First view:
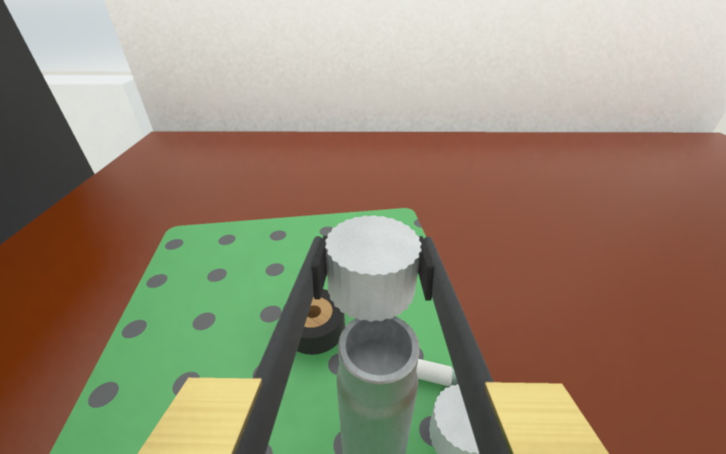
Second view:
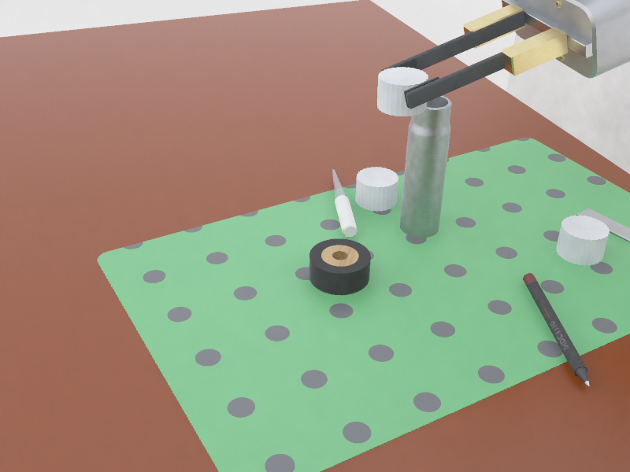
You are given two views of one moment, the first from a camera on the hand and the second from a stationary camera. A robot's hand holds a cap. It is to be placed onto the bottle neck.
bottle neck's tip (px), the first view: (378, 343)
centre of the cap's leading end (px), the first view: (371, 286)
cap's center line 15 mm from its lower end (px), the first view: (372, 259)
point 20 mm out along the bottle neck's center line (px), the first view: (380, 306)
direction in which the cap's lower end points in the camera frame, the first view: [-0.02, 0.81, 0.58]
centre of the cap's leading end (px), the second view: (401, 106)
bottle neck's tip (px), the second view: (432, 101)
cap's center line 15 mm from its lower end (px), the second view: (402, 87)
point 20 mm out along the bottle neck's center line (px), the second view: (435, 75)
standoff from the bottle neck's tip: 0.6 mm
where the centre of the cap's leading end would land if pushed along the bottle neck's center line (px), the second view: (401, 107)
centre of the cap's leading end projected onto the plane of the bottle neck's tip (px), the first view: (371, 287)
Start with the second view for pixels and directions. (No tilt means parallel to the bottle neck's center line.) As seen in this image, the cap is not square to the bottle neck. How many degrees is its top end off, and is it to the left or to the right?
1.6 degrees, to the left
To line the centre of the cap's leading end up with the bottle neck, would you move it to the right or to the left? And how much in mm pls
22.0 mm right
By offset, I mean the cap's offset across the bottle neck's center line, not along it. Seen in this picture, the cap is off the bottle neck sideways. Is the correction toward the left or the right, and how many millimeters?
Toward the right, 22.0 mm
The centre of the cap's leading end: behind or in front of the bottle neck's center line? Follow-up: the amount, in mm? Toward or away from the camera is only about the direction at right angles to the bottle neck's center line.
15.0 mm in front
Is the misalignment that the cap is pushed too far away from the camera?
No
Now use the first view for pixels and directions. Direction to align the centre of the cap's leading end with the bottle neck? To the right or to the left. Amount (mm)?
3.5 mm right
